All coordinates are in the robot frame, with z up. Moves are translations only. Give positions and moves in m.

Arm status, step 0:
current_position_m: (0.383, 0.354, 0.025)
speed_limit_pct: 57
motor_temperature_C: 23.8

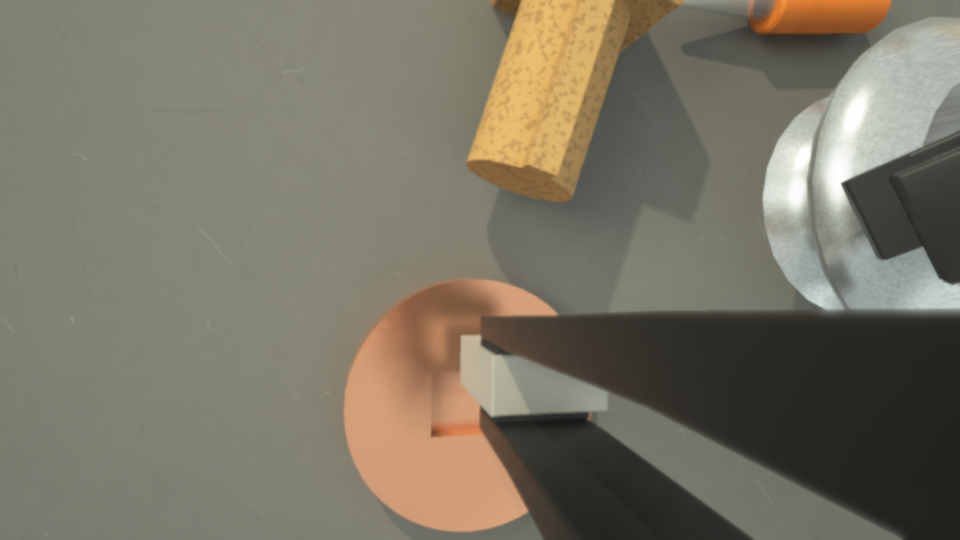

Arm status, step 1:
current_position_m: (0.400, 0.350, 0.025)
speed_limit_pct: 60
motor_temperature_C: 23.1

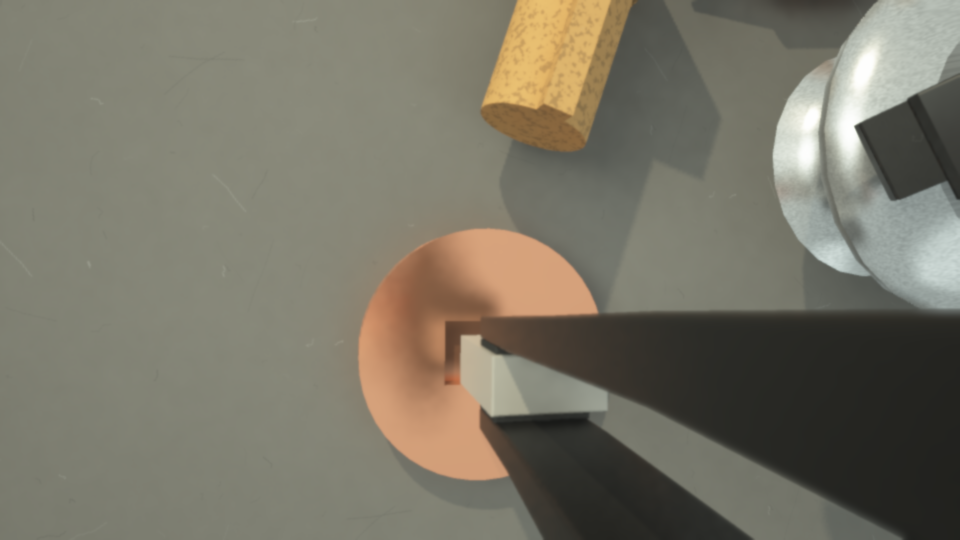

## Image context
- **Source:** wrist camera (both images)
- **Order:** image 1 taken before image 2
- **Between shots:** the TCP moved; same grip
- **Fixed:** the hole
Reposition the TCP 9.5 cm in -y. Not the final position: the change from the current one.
(0.000, -0.095, 0.000)
